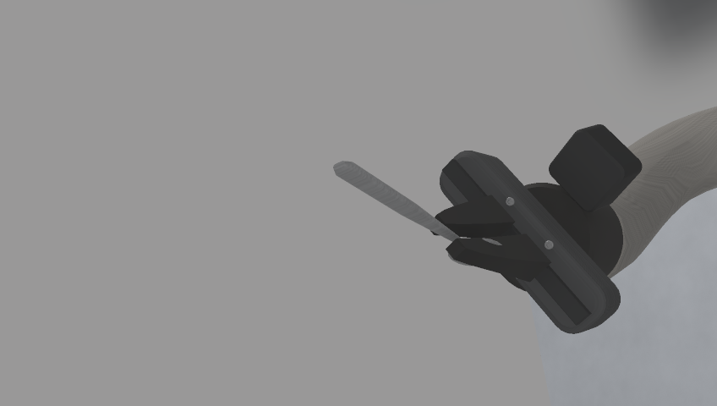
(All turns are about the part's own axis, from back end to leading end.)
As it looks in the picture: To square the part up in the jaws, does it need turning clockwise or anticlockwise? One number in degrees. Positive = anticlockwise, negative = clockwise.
24
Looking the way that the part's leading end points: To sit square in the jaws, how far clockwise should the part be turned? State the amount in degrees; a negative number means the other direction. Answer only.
24
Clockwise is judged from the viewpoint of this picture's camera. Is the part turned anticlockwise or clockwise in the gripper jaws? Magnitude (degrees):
clockwise, 24°
